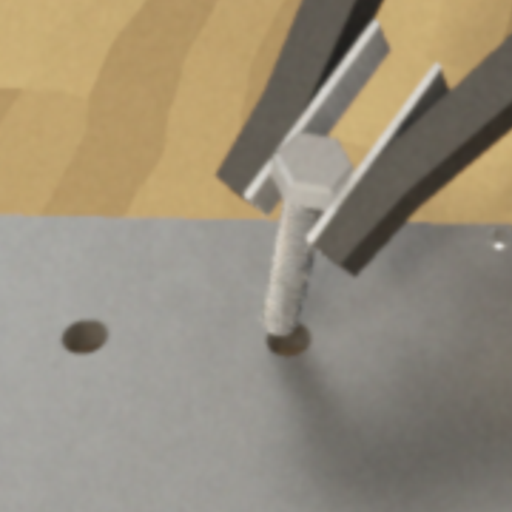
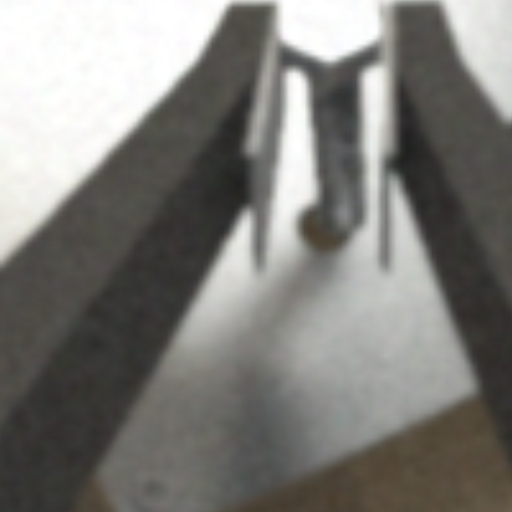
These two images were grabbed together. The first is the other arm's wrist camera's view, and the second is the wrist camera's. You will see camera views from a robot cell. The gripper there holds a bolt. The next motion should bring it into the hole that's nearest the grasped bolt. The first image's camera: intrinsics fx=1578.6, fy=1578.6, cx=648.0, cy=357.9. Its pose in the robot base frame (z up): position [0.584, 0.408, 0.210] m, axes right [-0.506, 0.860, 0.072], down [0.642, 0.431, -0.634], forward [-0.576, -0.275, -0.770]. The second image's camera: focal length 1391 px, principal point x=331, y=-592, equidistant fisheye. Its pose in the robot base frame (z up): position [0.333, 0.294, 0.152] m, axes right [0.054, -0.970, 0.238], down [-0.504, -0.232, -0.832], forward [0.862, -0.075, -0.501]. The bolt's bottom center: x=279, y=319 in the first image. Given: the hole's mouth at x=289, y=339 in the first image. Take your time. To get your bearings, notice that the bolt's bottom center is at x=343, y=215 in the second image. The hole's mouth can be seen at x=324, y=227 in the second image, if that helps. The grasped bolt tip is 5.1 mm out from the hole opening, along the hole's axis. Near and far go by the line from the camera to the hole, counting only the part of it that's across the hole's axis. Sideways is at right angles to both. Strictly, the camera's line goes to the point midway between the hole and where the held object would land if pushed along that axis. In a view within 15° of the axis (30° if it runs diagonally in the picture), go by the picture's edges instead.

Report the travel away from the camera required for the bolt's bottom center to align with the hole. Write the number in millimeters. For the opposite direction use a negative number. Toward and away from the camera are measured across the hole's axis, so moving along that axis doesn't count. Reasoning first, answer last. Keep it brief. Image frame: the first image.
The first image: bottom at x=279, y=319, hole at x=289, y=339
The second image: bottom at x=343, y=215, hole at x=324, y=227
Let g be the gap along the axis, d the offset away from the first image's camera, and s the offset to the right in the first image
s ≈ -1.3 mm
In the first image it looks 4.3 mm out along the axis: 0.65 g + 0.76 d = 4.3
In the second image it looks 1.6 mm across the axis (right is positive): 0.93 d - 0.36 s = 1.6
Solving: g = 5.2 mm, d = 1.2 mm
So: -1.2
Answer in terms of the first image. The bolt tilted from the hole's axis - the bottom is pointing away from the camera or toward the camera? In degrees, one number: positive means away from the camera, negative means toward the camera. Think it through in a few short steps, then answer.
Bottom at x=279, y=319
50 mm back along its center line: x=311, y=176
If it were straight, that would be at x=249, y=138
The difference has a component of 37.8 px toward the camera
At about 3.85 px/mm, that's 37.8 / 3.85 = 9.8 mm
Its top leans asin(9.8 / 50) = 11° that way, so its bottom points away from the camera
So: 11
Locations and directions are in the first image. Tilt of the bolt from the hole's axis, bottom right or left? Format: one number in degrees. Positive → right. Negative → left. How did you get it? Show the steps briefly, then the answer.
Bottom at x=279, y=319
50 mm back along its center line: x=311, y=176
If it were straight, that would be at x=249, y=138
The difference has a component of 54.5 px right
At about 5.69 px/mm, that's 54.5 / 5.69 = 9.6 mm
Its top leans asin(9.6 / 50) = 11° that way, so its bottom points left
So: -11
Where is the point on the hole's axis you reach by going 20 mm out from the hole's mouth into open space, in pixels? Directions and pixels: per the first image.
x=278, y=273
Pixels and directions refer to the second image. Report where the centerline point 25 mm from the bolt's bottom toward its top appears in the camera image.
x=338, y=136
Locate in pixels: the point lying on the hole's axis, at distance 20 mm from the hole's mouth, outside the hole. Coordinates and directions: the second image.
x=357, y=171
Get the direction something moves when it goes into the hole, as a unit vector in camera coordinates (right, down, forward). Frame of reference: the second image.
[-0.24, 0.83, 0.50]
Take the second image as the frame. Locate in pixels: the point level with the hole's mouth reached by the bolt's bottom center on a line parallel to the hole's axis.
x=335, y=228
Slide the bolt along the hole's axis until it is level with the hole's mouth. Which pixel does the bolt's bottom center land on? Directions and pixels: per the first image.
x=282, y=335
